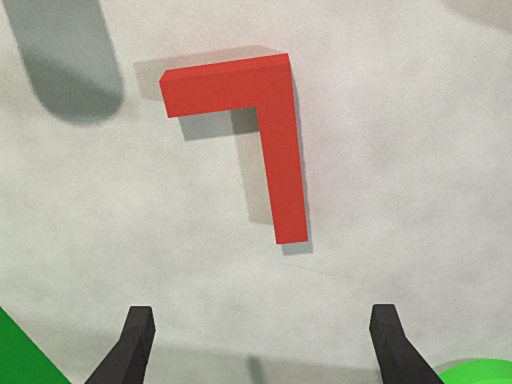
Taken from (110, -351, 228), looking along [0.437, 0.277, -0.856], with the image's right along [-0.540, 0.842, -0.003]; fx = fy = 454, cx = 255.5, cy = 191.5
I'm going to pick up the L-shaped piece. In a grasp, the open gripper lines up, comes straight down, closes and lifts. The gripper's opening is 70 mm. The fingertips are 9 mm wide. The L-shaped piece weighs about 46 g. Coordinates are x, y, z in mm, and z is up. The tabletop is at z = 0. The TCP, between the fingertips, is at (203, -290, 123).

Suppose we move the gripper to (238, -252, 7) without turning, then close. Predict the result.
It's held firmly, and lifts cleanly.
